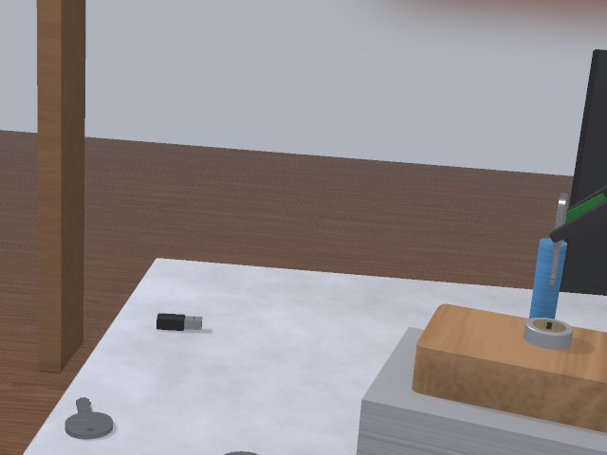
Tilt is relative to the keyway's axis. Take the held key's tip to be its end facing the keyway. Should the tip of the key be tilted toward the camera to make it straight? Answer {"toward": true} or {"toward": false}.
{"toward": true}

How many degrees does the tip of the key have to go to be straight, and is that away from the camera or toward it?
4°, toward the camera

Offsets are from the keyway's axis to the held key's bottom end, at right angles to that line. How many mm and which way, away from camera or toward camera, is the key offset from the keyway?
30.2 mm away from the camera.

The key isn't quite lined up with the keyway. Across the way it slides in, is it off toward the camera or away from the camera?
away
